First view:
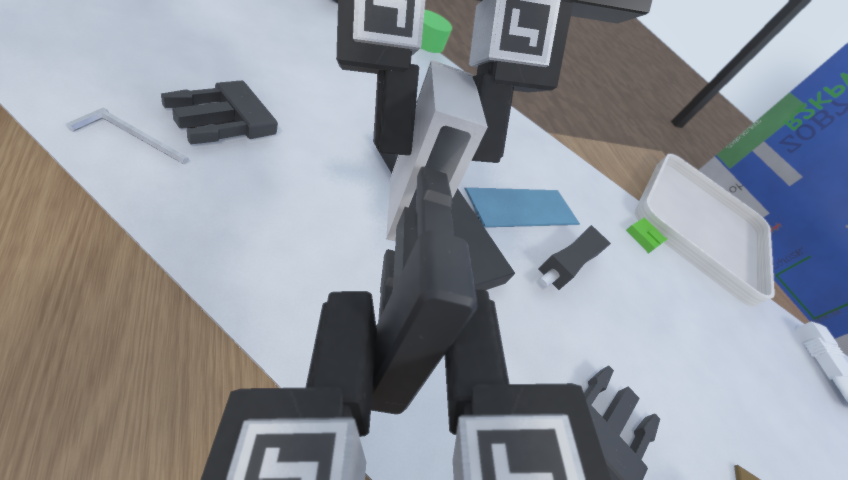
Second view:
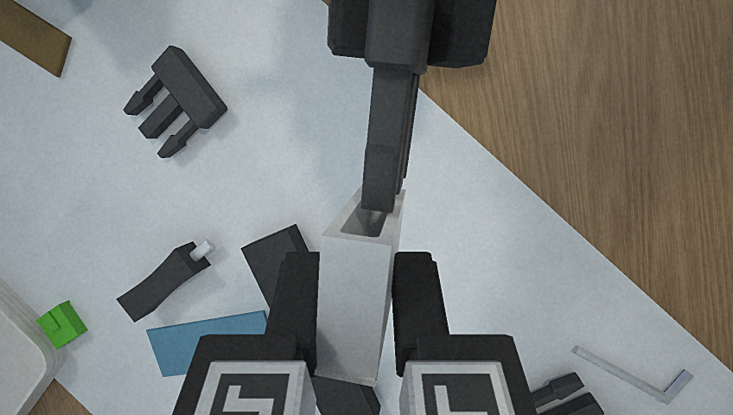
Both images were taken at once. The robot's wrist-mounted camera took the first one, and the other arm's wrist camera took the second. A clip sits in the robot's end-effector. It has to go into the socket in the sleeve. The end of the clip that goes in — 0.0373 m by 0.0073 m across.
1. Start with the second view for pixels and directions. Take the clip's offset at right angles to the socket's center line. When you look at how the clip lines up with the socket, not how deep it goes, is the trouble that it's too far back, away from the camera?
Yes
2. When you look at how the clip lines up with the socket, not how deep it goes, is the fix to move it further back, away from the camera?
No
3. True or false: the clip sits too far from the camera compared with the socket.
True
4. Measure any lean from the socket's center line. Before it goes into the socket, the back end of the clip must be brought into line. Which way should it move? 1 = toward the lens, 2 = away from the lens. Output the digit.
2
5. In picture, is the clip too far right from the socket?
Yes
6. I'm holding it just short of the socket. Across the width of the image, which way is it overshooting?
To the right.
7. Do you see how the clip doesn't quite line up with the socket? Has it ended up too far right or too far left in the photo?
It's ended up too far right.
